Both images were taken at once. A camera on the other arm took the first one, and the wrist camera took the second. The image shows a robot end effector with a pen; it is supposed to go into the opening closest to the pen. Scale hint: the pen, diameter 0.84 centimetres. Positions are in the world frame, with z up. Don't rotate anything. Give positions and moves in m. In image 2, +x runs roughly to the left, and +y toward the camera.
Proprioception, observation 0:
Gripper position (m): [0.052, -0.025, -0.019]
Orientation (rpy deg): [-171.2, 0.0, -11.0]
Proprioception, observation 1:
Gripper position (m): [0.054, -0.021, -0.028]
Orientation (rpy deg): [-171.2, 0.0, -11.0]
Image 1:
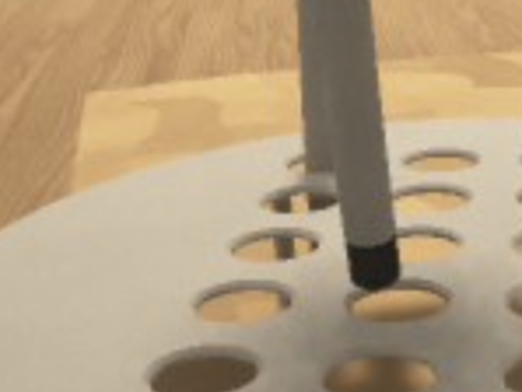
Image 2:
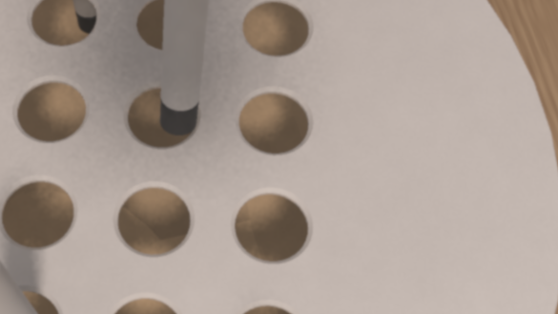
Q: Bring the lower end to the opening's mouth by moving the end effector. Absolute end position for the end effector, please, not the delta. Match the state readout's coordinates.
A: [0.057, -0.025, -0.030]
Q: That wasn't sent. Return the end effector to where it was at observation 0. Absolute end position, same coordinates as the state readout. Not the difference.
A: [0.052, -0.025, -0.019]
